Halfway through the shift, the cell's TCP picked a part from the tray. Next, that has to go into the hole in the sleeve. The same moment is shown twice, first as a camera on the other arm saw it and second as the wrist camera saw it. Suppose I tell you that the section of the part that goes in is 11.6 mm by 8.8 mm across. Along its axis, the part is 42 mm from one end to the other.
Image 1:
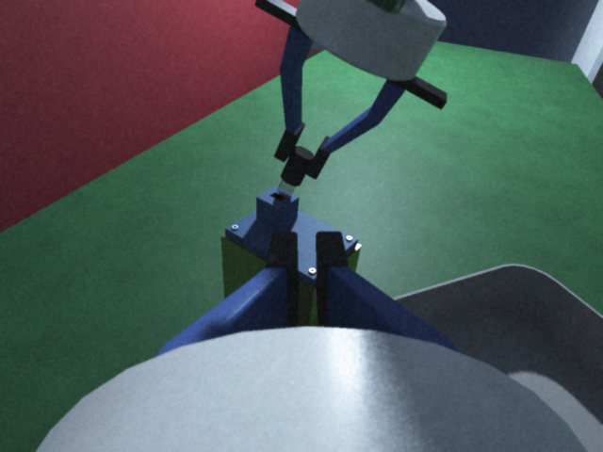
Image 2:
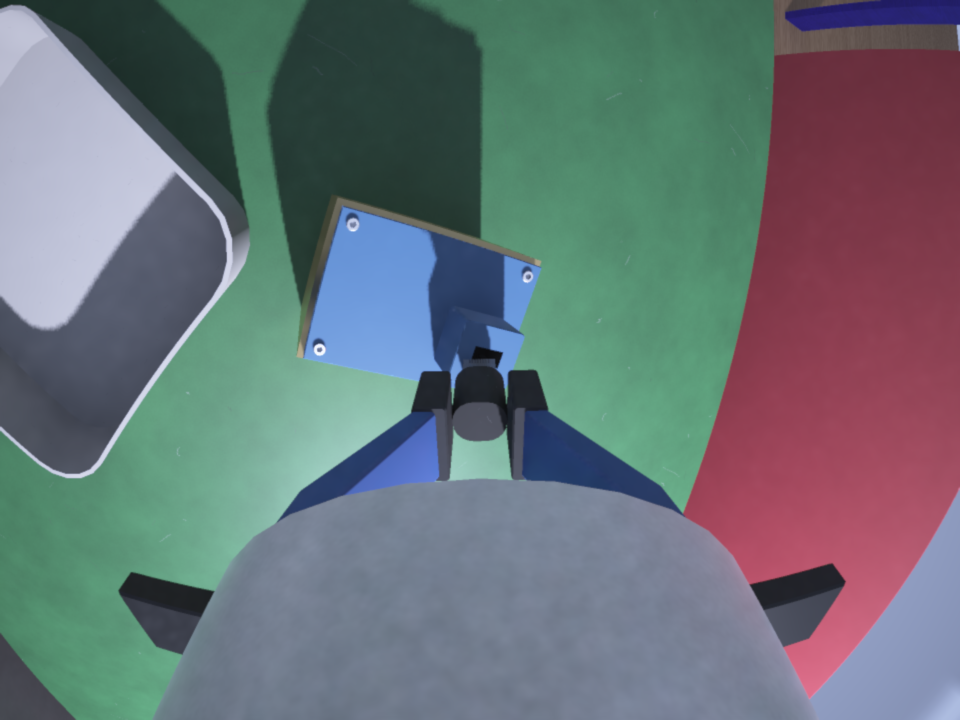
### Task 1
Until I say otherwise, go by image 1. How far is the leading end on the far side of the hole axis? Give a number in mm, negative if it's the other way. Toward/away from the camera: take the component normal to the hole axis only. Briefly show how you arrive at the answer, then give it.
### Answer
Image 1: leading end at (283, 194), hole at (278, 196)
Image 2: leading end at (479, 367), hole at (486, 357)
Let g be the gap along the axis, d the offset away from image 1's camera, and s the offset to the right in image 1
s ≈ 4.4 mm
In image 1 it looks 2.4 mm out along the axis: 0.84 g + 0.54 d = 2.4
In image 2 it looks 0.6 mm out along the axis: 0.49 g + 0.8 d - 0.34 s = 0.6
Solving: g = 1.9 mm, d = 1.4 mm
Answer: 1.4

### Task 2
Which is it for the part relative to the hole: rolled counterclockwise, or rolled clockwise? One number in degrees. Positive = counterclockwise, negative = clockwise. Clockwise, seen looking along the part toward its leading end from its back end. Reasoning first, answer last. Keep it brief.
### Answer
Across its leading end, its midline runs from (277, 190) to (290, 197)
Matched to the hole, that would run from (278, 189) to (288, 198)
So it's rolled about 20° counterclockwise
Answer: 20

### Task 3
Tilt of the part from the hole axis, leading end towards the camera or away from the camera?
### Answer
Away

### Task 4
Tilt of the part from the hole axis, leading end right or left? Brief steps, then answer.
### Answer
Leading end at (283, 194)
30 mm back along its center line: (297, 164)
If it were straight, that would be at (285, 160)
The difference has a component of 12.5 px right
At about 1.34 px/mm, that's 12.5 / 1.34 = 9.3 mm
Its back end leans asin(9.3 / 30) = 18° that way, so its leading end points left
Answer: Left
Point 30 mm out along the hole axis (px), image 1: (279, 162)
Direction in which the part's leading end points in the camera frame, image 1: [-0.39, 0.68, 0.62]
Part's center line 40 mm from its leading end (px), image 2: (479, 419)
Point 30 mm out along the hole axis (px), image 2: (519, 390)
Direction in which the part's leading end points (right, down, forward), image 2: [-0.01, -0.37, 0.93]
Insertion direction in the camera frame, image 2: [-0.33, -0.36, 0.87]
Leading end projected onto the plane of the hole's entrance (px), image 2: (477, 365)
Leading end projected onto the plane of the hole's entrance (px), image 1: (283, 196)
